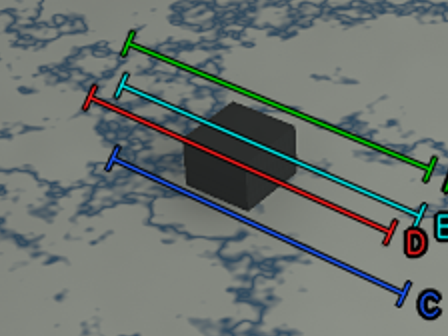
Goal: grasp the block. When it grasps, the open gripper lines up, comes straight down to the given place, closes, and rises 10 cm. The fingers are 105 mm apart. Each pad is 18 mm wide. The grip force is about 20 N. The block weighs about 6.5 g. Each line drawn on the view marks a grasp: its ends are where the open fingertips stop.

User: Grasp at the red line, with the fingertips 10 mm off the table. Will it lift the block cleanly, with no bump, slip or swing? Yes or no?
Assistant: Yes
